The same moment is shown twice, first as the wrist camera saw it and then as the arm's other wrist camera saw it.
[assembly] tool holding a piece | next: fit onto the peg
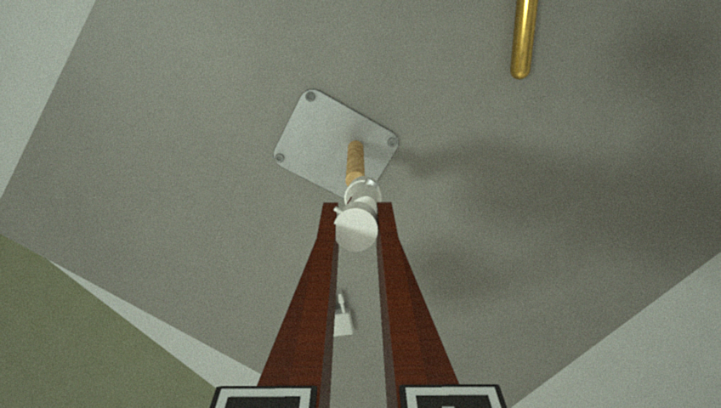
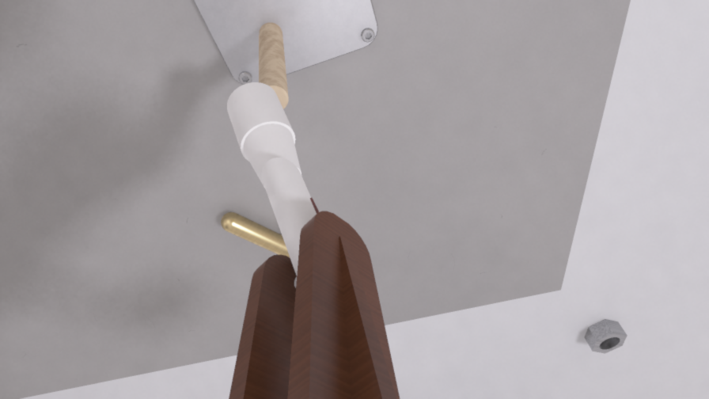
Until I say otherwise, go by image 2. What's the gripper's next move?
Tilt the piece's rear end 13.7 degrees left and 7.1 degrees toward the camera, pivoting on its leading end. Move the piece 6.8 mm right. Then guide it straight on.
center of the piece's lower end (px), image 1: (364, 192)
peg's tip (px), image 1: (355, 181)
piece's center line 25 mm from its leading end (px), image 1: (362, 200)
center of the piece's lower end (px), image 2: (252, 103)
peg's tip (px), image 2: (273, 100)
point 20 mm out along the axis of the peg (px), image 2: (275, 132)
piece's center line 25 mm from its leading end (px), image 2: (272, 153)
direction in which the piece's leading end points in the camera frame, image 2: [-0.36, -0.70, 0.61]
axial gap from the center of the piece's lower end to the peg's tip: 2.3 mm
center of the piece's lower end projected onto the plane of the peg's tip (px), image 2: (252, 100)
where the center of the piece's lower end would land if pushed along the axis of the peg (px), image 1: (364, 190)
